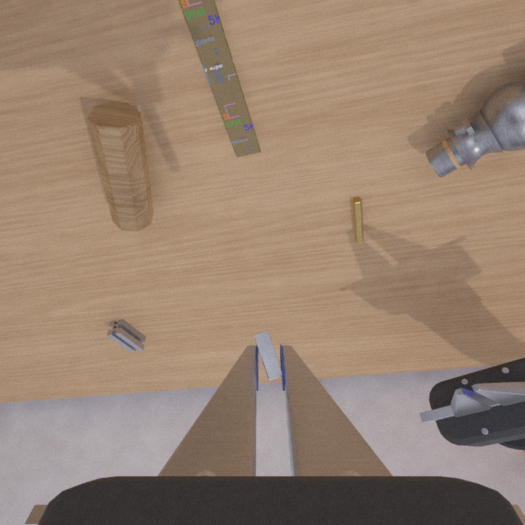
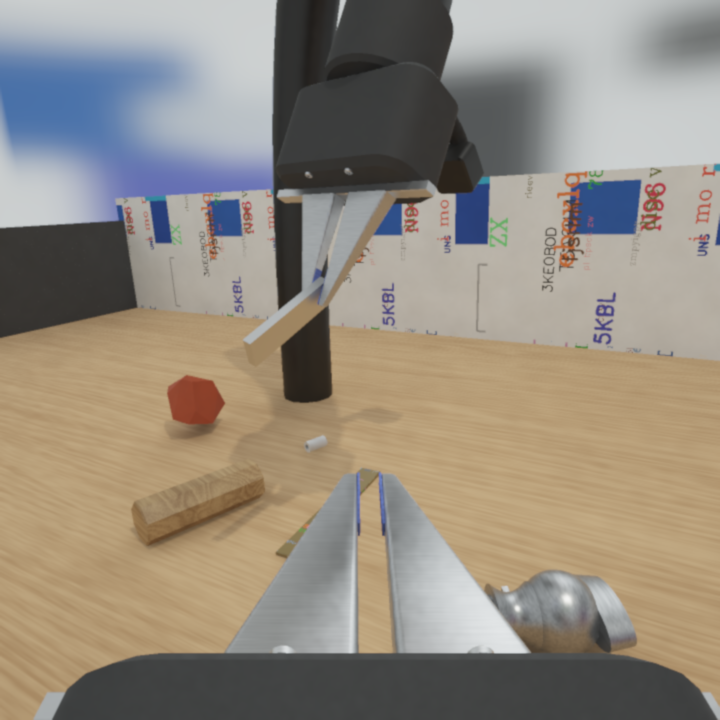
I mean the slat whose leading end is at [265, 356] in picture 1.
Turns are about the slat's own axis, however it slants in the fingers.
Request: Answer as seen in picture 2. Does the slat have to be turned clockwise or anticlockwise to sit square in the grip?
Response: Anticlockwise
